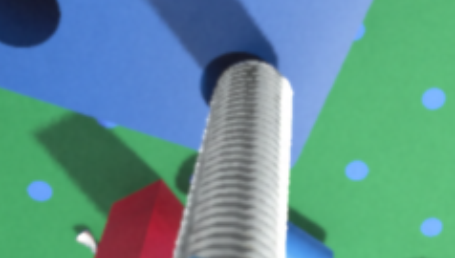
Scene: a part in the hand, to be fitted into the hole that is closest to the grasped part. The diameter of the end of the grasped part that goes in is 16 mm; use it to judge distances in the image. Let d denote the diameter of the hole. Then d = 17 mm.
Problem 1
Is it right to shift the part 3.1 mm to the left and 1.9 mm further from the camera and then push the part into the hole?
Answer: Yes. It's already straight, so go ahead.
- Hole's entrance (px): (239, 86)
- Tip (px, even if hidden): (253, 93)
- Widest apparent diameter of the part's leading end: 70 px
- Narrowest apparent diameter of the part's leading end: 61 px
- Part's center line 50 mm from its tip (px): (233, 233)
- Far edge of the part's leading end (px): (249, 124)
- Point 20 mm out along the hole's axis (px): (232, 133)
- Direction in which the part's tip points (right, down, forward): [-0.10, -0.41, 0.91]
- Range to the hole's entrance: 17.9 cm
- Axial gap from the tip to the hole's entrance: 6.1 mm
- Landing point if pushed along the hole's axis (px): (254, 80)
